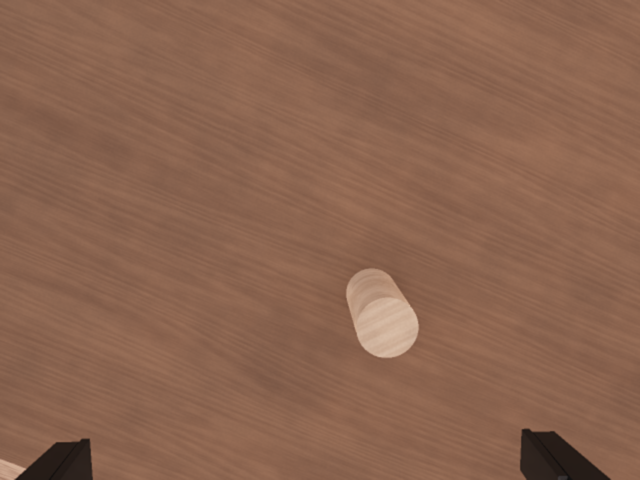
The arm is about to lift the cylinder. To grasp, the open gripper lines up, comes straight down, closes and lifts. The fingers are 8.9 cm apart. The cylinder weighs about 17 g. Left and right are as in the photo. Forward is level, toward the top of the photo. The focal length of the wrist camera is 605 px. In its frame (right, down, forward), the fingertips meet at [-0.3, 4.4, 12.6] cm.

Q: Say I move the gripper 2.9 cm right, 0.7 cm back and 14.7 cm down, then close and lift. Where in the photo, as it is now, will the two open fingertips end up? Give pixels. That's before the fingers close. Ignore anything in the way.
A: [270, 306] and [467, 303]

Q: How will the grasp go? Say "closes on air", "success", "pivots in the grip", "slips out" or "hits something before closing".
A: success

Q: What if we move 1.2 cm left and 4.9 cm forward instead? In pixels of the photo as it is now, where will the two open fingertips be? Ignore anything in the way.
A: [12, 221] and [470, 215]

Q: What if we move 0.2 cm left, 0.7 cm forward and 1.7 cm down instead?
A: [107, 392] and [487, 384]

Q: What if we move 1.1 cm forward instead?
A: [89, 406] and [522, 397]
